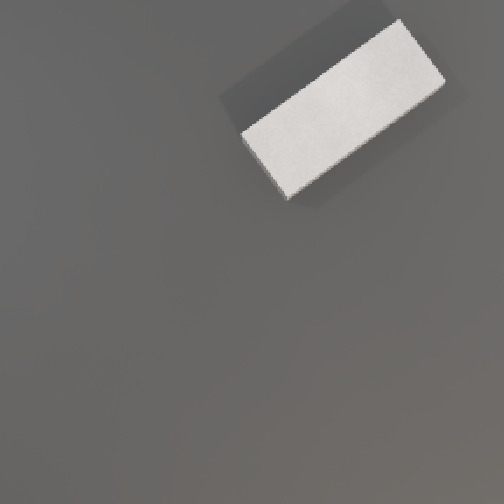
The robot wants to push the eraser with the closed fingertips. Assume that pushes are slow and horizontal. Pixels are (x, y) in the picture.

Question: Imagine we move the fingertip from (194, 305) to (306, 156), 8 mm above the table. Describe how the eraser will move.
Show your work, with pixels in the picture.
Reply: In the picture, it goes mostly up.
The center of mass is at (341, 111).
The push's line passes through the center of mass.
Pushing up, through the center of mass, slides it with almost no turn.
Answer: It slides along with almost no turn.
